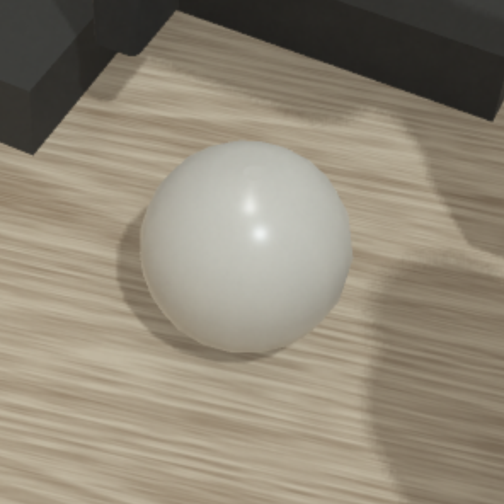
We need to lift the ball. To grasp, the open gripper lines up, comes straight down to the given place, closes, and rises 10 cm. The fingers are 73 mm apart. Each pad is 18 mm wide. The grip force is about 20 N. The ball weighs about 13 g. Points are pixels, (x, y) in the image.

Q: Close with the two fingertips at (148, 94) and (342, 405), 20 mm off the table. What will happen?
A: It's held firmly, and lifts cleanly.
